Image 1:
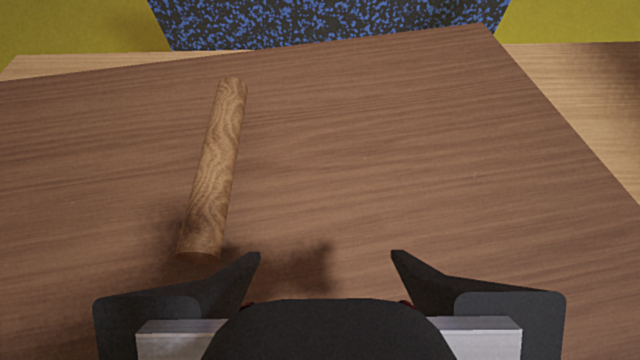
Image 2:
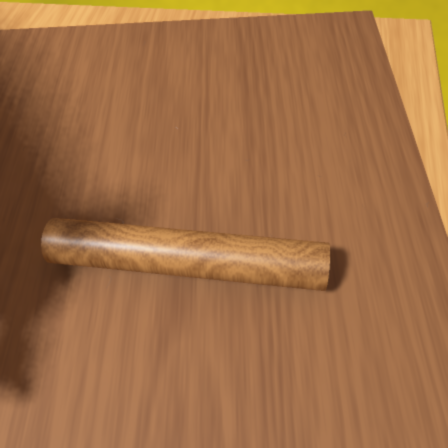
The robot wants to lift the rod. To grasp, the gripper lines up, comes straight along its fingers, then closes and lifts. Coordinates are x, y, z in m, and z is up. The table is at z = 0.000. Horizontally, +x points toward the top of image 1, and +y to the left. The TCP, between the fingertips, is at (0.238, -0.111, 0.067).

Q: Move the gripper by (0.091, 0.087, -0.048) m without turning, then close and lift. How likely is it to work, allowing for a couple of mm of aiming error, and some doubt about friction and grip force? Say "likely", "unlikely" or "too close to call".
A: too close to call
